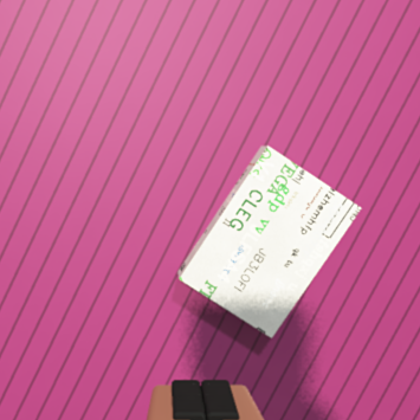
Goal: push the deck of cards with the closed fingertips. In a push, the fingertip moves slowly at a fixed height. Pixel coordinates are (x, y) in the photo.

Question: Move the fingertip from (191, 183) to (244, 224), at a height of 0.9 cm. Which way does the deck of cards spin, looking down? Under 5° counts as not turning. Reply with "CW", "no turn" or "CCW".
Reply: no turn
